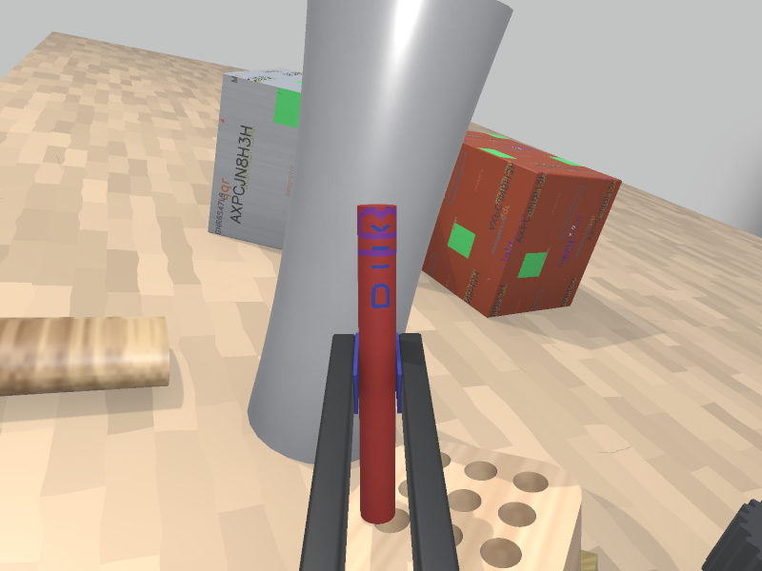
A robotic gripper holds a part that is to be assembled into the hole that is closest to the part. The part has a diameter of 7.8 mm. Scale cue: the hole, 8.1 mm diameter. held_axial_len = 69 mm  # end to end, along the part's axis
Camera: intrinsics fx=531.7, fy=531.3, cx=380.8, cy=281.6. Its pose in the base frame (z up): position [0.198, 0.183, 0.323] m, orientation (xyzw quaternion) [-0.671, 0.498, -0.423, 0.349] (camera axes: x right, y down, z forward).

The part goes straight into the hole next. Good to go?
No. Swing the part's rear end 5° left and 2° towards the camera, pivoting on its tip. Shift the part 2.9 mm right and 2.3 mm towards the camera. Then guide it straight in.
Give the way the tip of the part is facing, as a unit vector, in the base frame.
[-0.17, -0.25, -0.95]
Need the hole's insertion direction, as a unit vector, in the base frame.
[-0.12, -0.32, -0.94]
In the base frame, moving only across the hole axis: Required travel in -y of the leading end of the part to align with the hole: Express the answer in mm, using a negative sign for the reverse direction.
3.1
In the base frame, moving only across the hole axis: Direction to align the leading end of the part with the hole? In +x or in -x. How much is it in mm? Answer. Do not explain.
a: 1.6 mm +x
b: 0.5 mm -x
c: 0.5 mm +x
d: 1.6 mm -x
d
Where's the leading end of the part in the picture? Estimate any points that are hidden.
(377, 512)
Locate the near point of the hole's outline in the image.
(393, 533)
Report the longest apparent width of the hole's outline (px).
37
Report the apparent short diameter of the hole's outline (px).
25
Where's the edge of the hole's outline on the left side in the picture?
(373, 522)
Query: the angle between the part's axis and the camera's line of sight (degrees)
55
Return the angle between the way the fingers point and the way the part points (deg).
102
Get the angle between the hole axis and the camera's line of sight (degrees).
52
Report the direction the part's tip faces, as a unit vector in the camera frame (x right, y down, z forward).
[0.00, 0.98, 0.21]
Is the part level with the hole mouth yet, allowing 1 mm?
yes
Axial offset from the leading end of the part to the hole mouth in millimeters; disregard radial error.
0.5 mm
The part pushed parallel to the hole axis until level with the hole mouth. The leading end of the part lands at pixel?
(377, 514)
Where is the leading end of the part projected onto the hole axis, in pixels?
(391, 518)
